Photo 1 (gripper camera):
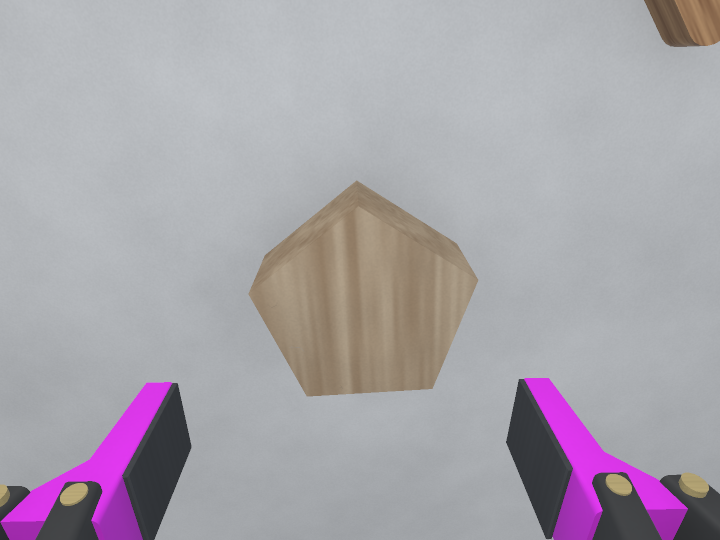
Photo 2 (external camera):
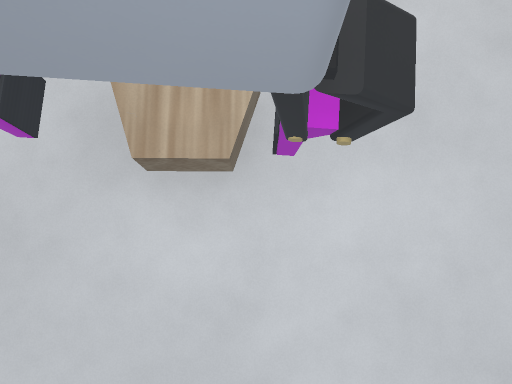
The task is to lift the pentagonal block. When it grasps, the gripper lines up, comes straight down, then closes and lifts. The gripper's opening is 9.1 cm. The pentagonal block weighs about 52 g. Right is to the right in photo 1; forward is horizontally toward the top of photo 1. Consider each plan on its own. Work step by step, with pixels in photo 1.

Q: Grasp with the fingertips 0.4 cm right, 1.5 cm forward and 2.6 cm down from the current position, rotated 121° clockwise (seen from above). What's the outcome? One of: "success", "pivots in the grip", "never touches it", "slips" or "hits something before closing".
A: Open fingertips: [294, 413] and [448, 200]
Their height above the table: 2.4 cm
Way in: clear.
The fingers overlap it by 0.5 cm from their tips.
Width at the pads: 6.3 cm
Once gripped, the pads press on it head-on.
Weight: about 52 g
Center of mass: [363, 296], 0.2 cm horizontally from the middle of where it's gripped
The pads can hold that.
Answer: success

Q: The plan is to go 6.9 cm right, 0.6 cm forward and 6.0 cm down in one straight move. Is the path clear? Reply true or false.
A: Path of the gripper's tip: [350, 413] to [522, 290]
Height above the table: 5.0 cm to -1.0 cm
After 3.3 cm, a finger hits the pentagonal block at [280, 331].
Answer: false

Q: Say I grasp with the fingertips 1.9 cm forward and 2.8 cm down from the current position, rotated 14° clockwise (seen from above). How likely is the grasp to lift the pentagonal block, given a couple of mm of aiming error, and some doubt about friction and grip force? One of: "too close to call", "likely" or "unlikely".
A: Open fingertips: [204, 273] and [483, 330]
Their height above the table: 2.2 cm
Way in: clear.
The fingers overlap it by 0.7 cm from their tips.
Width at the pads: 6.3 cm
Once gripped, the pads press on it head-on.
Weight: about 52 g
Center of mass: [363, 296], 0.2 cm horizontally from the middle of where it's gripped
The pads can hold that.
Answer: likely

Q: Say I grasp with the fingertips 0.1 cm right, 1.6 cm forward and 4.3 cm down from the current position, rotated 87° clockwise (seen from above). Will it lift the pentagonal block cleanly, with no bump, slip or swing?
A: Open fingertips: [345, 158] and [358, 390]
Their height above the table: 0.7 cm
Way in: clear.
The fingers overlap it by 2.2 cm from their tips.
Width at the pads: 6.4 cm
Once gripped, the pads press on it head-on.
Weight: about 52 g
Center of mass: [363, 296], 0.5 cm horizontally from the middle of where it's gripped
The pads can hold that.
Answer: Yes

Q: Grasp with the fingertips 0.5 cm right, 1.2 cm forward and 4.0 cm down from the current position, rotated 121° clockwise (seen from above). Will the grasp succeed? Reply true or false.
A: Open fingertips: [302, 390] and [441, 194]
Their height above the table: 0.9 cm
Way in: clear.
The fingers overlap it by 1.9 cm from their tips.
Width at the pads: 6.3 cm
Once gripped, the pads press on it head-on.
Weight: about 52 g
Center of mass: [363, 296], 0.4 cm horizontally from the middle of where it's gripped
The pads can hold that.
Answer: true

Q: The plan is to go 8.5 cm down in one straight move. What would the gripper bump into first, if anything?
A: Path of the gripper's tip: [350, 413] to [349, 277]
Height above the table: 5.0 cm to -3.5 cm
After 5.0 cm, a finger hits the table at [467, 342].
Answer: The table
